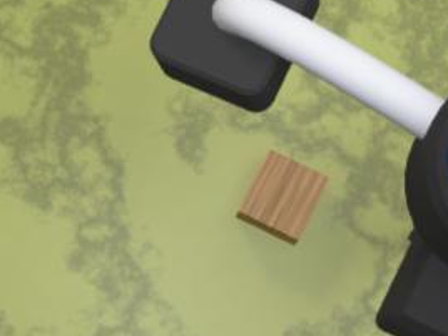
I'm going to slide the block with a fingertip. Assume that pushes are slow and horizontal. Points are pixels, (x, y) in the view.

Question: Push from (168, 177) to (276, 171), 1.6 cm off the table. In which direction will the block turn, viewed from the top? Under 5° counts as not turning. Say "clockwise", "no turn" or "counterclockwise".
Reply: clockwise
